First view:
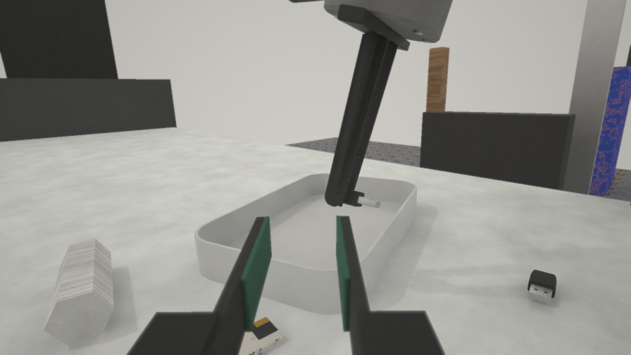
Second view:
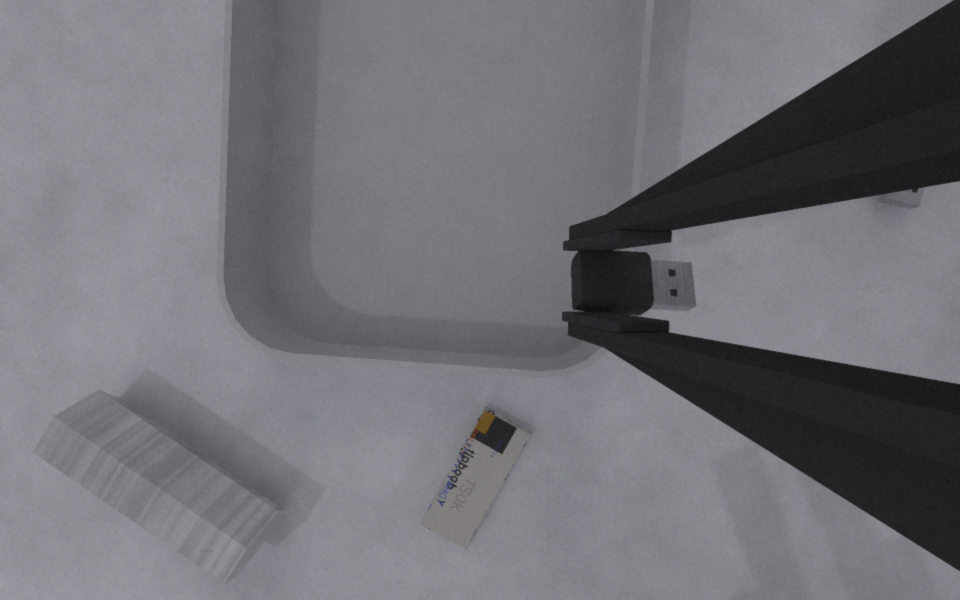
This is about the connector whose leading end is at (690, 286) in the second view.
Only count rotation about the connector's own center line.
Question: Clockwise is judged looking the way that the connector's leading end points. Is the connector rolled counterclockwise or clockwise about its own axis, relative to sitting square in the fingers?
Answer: Counterclockwise
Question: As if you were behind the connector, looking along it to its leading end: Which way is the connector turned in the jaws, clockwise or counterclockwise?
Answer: Counterclockwise
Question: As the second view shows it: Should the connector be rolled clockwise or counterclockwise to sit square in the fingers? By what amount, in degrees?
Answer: Clockwise, 19°
